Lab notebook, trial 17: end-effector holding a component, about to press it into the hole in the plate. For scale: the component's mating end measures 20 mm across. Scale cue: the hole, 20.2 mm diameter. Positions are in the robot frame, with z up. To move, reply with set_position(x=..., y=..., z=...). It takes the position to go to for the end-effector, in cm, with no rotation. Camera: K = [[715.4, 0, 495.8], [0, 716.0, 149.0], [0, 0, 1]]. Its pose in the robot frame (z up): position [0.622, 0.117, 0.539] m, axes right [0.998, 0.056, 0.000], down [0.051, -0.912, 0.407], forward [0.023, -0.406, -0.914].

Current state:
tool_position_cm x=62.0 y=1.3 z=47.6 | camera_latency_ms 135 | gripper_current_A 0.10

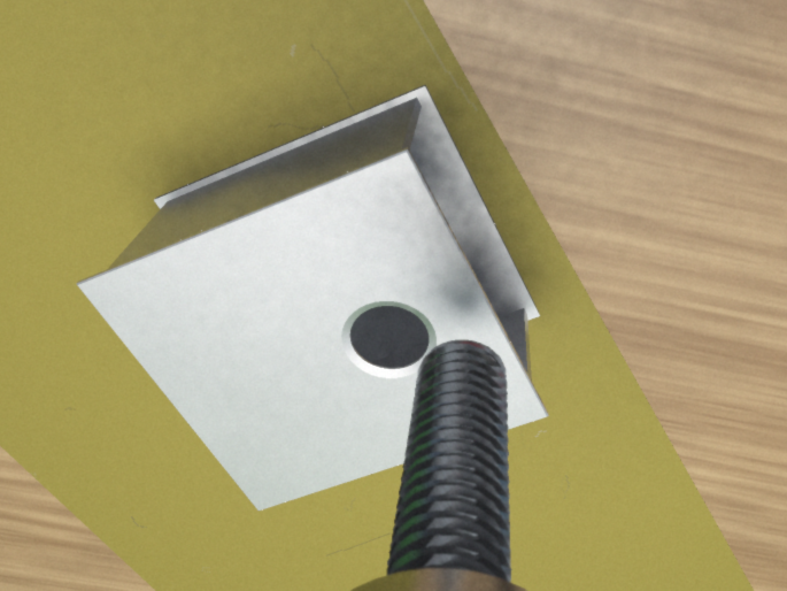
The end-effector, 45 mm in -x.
set_position(x=57.5, y=1.3, z=47.6)

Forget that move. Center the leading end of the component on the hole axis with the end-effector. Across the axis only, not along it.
set_position(x=60.1, y=0.3, z=47.6)

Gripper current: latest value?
0.10 A
